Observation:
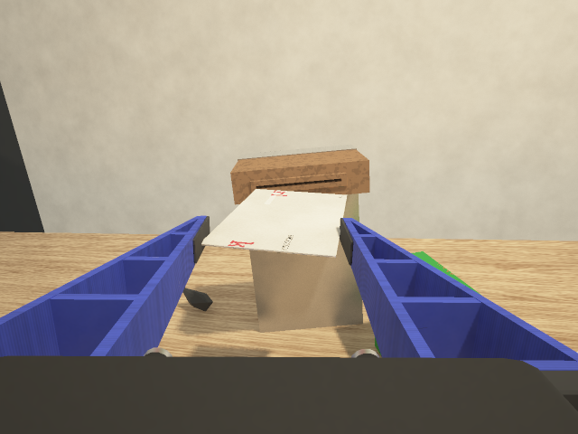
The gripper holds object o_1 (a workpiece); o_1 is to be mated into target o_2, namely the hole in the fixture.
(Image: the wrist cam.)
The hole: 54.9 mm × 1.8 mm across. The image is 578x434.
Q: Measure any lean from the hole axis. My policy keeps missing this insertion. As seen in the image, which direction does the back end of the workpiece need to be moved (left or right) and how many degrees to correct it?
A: Right, 11.4 degrees
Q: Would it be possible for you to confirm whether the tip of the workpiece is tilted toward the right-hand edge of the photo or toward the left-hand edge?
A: It is tilted toward the right-hand edge.
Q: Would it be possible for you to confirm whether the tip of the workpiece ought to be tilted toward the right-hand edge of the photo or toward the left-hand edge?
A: It ought to be tilted toward the left-hand edge.
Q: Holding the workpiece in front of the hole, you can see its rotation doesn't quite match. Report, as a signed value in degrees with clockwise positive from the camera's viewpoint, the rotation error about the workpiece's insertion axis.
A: +6.2 degrees
